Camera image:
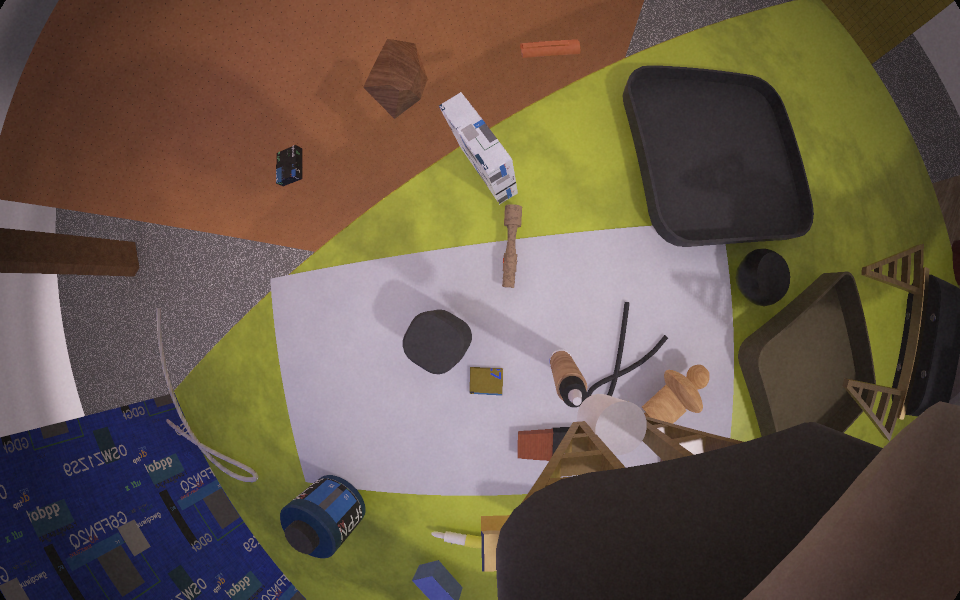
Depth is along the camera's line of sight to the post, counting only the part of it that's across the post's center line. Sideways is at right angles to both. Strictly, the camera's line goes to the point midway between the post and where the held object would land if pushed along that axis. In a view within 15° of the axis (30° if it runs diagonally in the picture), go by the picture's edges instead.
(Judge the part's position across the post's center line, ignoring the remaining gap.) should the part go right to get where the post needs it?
no
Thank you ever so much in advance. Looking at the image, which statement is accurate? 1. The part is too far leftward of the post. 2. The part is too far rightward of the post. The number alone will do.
2
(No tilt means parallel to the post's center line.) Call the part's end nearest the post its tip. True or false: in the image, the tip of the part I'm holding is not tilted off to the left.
False
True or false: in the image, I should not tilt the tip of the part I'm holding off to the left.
True
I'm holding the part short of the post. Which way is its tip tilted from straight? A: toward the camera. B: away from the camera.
B
